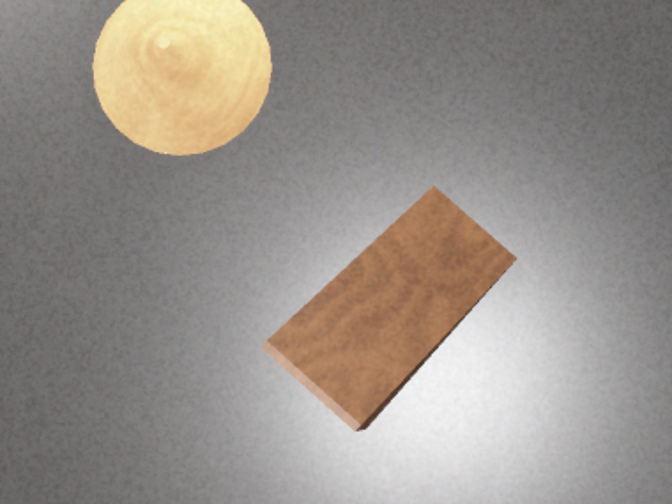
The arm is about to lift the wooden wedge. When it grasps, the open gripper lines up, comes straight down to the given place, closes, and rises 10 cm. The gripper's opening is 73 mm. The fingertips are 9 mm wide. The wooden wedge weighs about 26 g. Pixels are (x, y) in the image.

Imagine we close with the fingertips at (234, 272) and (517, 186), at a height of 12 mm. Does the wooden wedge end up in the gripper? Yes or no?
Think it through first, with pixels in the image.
Way in: clear.
The fingers overlap it by 9 mm from their tips.
They meet a corner or a slope.
That's too steep for friction to hold.
Answer: No
